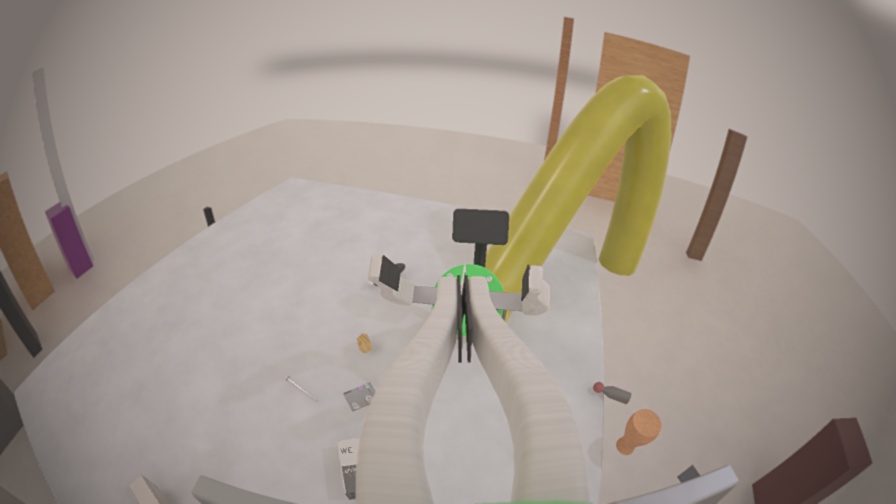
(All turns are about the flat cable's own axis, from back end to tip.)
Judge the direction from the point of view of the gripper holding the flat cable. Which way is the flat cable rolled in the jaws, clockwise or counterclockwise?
clockwise
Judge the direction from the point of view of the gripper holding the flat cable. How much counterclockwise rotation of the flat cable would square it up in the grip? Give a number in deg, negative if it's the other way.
7
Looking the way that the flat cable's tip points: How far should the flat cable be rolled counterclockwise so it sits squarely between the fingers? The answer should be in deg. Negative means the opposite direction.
7
